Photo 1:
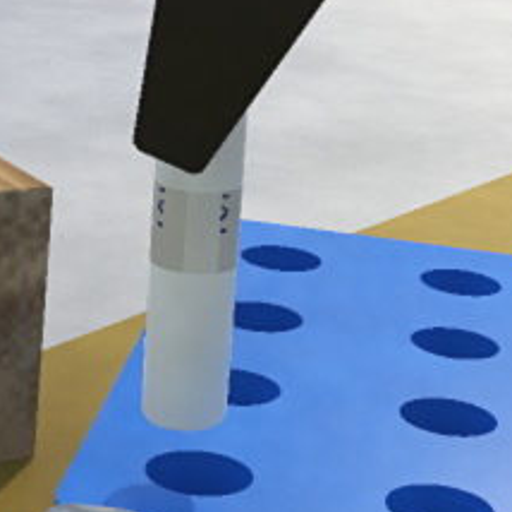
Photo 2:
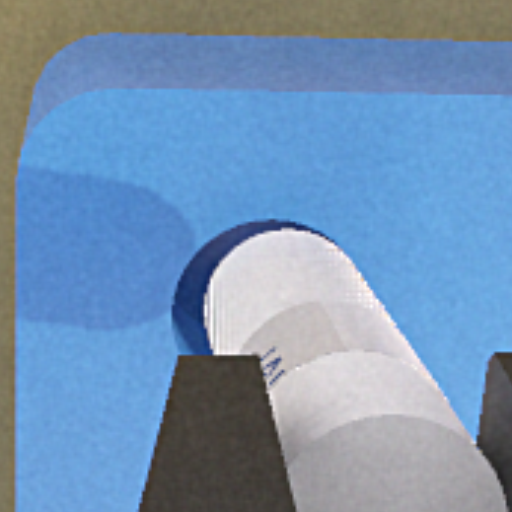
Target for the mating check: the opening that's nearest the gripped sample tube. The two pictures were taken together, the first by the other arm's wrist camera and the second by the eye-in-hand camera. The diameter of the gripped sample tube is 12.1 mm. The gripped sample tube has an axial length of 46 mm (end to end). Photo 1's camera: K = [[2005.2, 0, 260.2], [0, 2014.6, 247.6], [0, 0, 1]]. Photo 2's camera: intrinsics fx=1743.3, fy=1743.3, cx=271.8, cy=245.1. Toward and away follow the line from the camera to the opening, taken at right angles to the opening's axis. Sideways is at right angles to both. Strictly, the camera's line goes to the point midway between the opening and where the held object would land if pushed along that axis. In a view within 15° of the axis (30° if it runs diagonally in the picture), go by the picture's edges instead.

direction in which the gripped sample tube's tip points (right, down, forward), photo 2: [-0.10, -0.21, 0.97]
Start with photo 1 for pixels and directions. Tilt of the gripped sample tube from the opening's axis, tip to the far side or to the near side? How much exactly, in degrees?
0°
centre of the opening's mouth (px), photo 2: (269, 315)
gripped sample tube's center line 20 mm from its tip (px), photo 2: (318, 381)
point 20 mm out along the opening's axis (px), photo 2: (298, 394)
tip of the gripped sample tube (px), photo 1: (183, 416)
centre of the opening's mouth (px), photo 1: (199, 472)
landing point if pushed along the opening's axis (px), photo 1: (178, 469)
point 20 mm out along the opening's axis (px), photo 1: (212, 341)
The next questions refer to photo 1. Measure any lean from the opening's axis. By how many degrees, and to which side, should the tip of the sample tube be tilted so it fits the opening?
2° to the left
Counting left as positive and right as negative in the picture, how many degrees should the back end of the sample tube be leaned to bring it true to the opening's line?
-2°
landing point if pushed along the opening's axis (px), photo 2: (273, 278)
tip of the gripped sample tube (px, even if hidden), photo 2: (284, 306)
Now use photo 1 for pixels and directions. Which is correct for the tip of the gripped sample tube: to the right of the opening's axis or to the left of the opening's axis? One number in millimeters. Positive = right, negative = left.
-3.0
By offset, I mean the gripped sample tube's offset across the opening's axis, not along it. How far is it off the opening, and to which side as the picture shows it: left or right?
3.0 mm to the left
